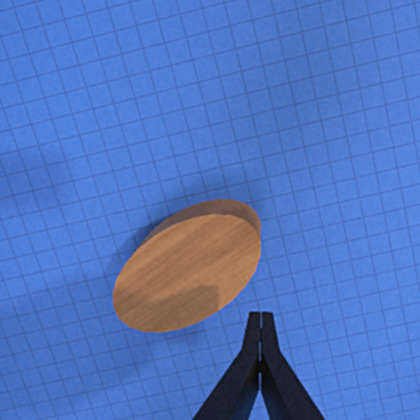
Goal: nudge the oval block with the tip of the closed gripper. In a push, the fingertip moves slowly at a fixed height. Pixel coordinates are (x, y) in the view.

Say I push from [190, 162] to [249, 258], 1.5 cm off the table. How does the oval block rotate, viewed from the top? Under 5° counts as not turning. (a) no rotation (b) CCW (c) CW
c
